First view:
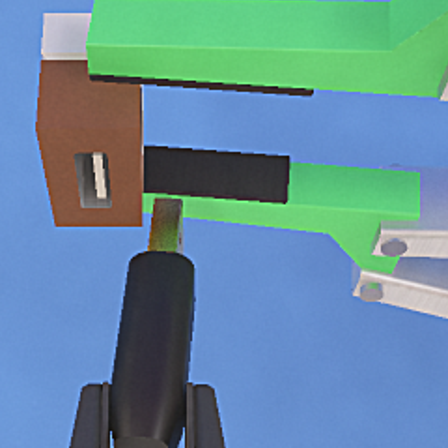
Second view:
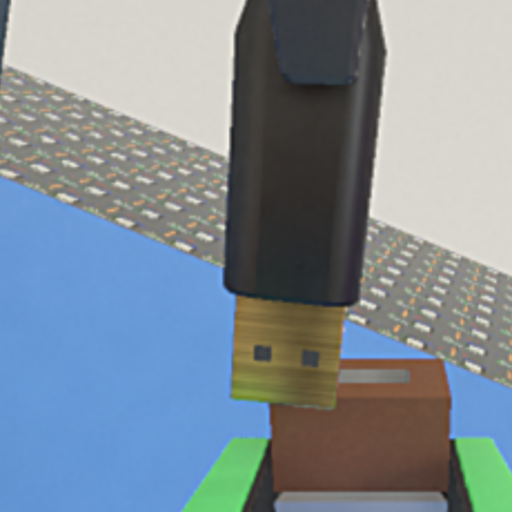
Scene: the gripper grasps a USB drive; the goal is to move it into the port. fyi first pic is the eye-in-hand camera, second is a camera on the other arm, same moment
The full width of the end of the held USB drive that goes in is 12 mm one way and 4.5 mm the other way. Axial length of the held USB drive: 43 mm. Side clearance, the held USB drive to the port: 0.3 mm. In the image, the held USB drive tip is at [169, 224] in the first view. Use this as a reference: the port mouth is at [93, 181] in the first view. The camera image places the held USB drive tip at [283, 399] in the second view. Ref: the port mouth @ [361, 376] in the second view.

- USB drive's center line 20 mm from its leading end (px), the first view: [158, 322]
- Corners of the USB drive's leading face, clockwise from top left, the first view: [154, 196], [182, 197], [184, 250], [158, 249]
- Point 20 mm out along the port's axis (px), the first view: [89, 293]
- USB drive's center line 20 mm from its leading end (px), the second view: [297, 219]
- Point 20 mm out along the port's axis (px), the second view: [359, 215]
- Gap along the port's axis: 1 mm
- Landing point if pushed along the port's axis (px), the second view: [284, 411]
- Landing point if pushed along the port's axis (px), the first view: [169, 217]
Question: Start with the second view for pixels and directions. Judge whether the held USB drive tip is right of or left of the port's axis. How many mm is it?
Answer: Left, 10 mm
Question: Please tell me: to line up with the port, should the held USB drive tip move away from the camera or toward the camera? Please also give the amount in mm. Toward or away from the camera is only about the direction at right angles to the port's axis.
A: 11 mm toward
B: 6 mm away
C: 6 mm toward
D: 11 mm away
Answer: D
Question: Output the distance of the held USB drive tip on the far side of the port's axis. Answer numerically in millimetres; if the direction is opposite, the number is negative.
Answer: -11
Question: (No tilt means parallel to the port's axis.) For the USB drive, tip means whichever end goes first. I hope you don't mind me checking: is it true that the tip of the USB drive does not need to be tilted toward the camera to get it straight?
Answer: Yes
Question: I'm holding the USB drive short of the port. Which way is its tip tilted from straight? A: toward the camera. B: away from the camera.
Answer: A
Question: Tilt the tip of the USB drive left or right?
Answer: Right
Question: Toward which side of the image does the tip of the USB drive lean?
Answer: Left
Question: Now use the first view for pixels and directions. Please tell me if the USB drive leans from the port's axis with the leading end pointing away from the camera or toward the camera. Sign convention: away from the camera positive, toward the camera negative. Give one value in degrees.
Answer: 7
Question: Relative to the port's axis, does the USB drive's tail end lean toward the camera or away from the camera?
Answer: Toward
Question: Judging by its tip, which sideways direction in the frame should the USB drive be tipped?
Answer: Left
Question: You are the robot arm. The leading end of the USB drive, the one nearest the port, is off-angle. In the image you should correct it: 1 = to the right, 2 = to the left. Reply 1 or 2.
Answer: 2
